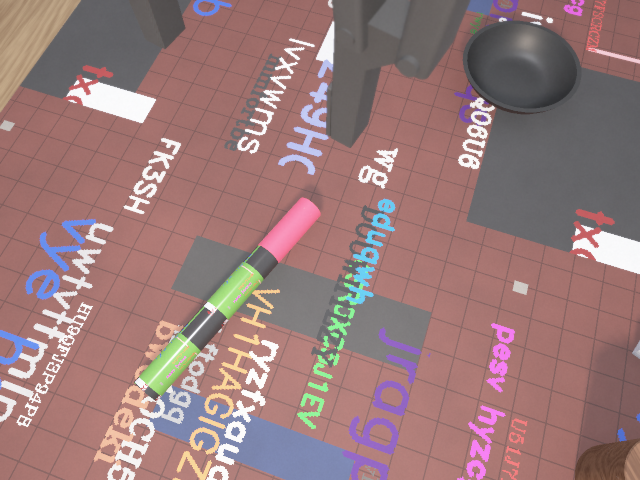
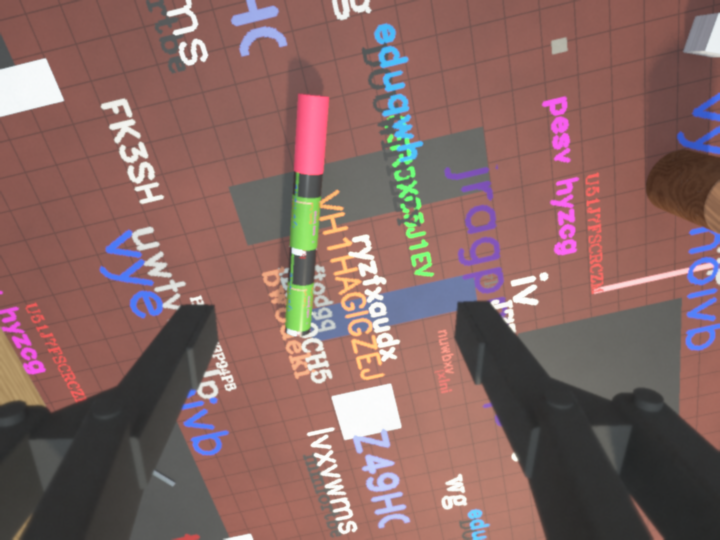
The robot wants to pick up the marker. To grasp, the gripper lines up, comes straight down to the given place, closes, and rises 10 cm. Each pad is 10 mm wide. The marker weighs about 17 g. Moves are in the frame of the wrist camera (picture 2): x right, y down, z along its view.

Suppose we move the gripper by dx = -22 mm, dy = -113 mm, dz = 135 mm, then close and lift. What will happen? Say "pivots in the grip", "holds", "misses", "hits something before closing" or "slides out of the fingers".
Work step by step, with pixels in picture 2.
Open fingertips: (250, 76) and (364, 77)
Their height above the table: 7 mm
Way in: clear.
Between the pads: nothing. They close 3 mm to the side of it.
Answer: misses

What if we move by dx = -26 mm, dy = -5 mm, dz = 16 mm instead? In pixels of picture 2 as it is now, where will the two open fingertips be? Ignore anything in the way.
(140, 298) and (352, 296)

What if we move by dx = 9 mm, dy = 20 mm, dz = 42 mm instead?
(279, 370) and (457, 367)

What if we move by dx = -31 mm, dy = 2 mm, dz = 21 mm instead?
(130, 321) and (335, 319)

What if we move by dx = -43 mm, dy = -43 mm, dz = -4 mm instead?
(32, 141) and (282, 142)

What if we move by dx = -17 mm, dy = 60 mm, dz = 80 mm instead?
(231, 450) and (376, 446)

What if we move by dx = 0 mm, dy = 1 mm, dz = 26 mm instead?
(242, 317) and (439, 314)
